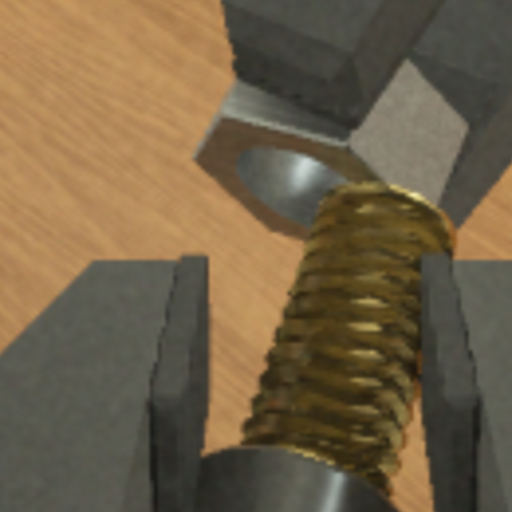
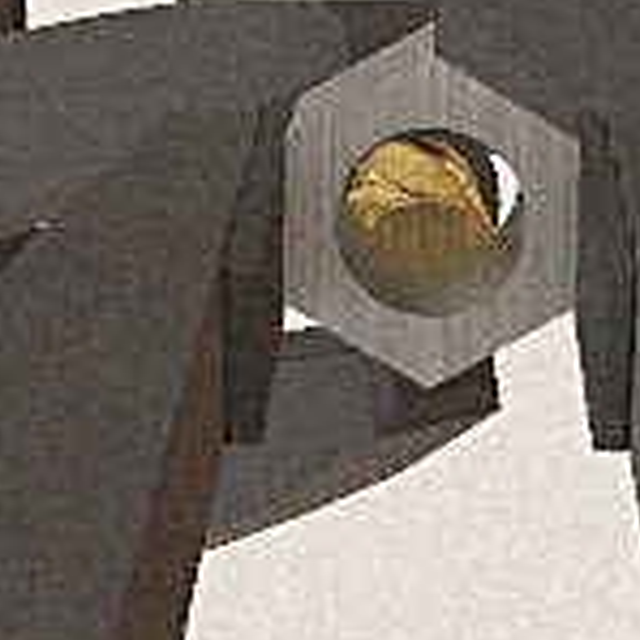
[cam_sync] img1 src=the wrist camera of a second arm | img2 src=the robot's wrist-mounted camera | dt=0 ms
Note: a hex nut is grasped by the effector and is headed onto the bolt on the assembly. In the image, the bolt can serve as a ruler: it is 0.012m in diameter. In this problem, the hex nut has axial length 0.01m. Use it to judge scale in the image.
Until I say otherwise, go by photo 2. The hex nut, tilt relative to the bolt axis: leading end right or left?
right
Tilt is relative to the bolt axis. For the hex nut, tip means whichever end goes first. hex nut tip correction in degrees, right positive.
-3
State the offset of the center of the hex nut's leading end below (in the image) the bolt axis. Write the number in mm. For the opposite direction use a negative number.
-8
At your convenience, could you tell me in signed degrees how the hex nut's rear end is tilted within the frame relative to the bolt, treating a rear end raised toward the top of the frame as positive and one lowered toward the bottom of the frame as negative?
-6°
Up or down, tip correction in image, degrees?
Down 6°
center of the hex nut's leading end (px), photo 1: (304, 192)
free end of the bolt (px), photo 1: (389, 220)
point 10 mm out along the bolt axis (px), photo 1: (419, 122)
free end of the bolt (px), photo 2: (425, 277)
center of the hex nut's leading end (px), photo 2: (432, 171)
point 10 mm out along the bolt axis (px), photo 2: (432, 320)
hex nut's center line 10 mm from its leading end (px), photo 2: (431, 221)
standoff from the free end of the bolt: 1 mm
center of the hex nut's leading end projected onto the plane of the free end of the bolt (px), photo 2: (431, 167)
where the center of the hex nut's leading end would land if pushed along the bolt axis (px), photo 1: (299, 206)
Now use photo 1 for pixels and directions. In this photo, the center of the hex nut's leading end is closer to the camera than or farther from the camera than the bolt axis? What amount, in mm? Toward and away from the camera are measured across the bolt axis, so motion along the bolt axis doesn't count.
3 mm farther
